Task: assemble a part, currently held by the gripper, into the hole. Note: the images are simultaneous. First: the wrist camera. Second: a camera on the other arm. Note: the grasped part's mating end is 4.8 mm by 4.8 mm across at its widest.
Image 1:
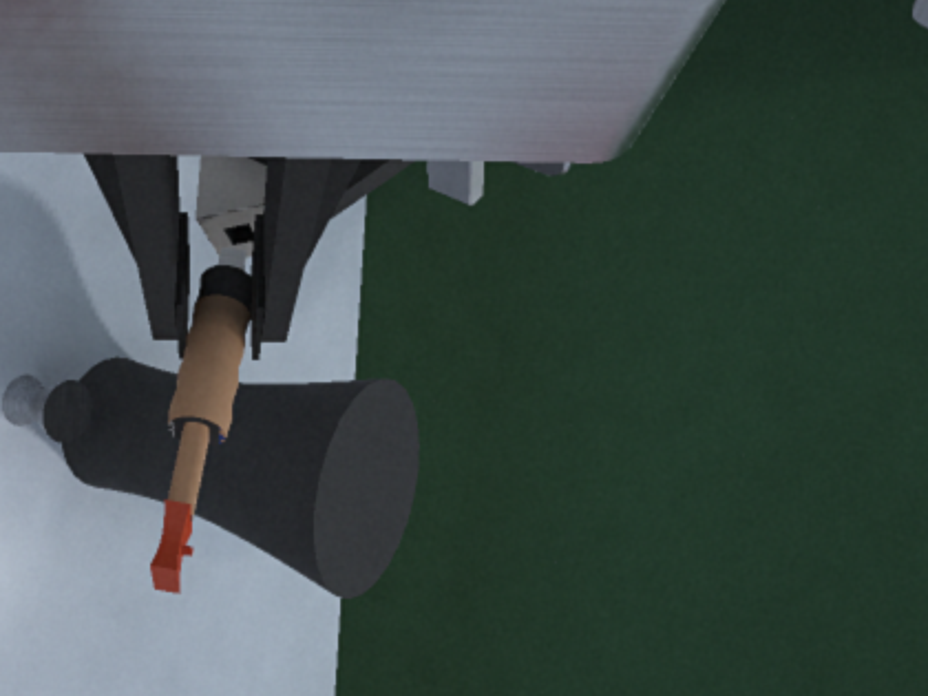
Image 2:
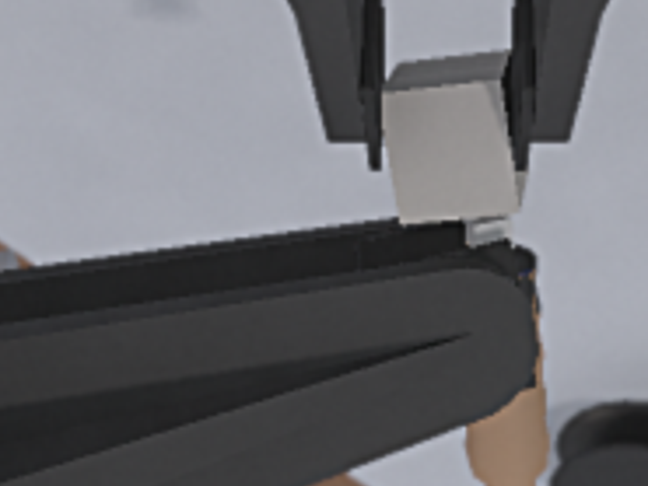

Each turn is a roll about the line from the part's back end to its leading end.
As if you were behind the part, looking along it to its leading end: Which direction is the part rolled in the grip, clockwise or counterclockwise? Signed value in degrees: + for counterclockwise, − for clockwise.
0
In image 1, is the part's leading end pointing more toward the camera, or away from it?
Away
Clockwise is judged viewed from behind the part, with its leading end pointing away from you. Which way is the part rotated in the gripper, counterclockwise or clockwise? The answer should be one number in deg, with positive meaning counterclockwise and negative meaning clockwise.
0
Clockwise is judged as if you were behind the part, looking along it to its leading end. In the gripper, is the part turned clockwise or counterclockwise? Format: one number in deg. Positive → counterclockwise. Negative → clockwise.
0
